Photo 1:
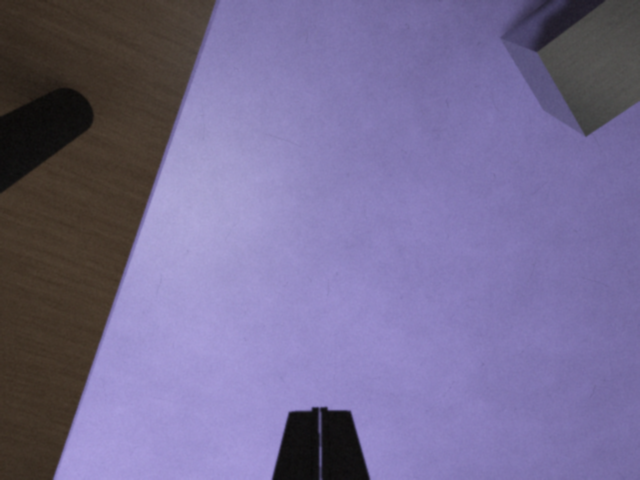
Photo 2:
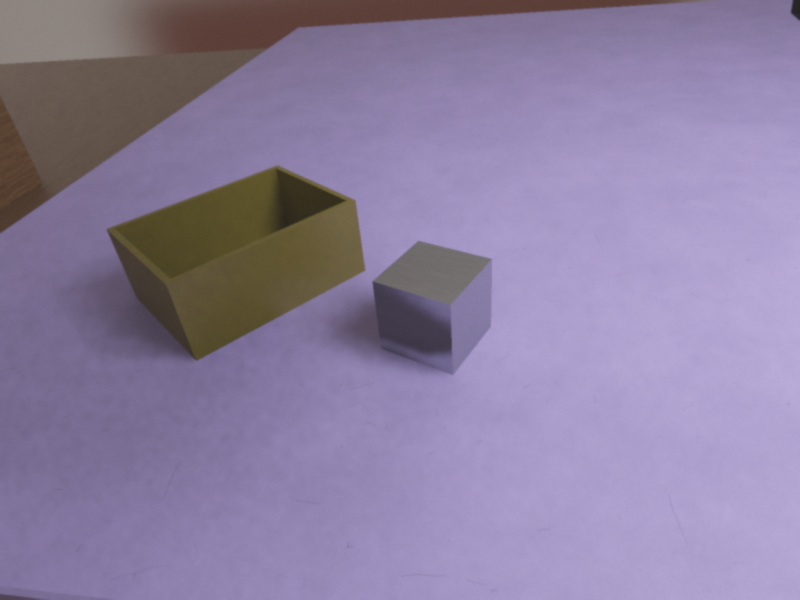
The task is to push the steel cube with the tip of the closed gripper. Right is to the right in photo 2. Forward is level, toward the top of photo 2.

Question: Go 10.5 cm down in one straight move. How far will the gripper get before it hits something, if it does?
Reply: All the way
